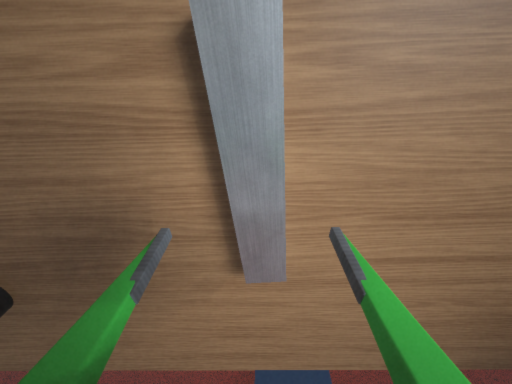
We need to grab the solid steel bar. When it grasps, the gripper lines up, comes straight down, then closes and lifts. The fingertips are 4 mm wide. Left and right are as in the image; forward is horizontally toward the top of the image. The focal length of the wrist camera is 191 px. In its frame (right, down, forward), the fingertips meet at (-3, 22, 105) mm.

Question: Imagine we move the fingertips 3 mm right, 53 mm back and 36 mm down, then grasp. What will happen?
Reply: It swings in the fingers, since they grip too far from its center of mass.

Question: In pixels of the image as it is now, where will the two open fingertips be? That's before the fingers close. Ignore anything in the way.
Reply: (204, 248) and (306, 247)

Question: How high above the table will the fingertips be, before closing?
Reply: 8 mm
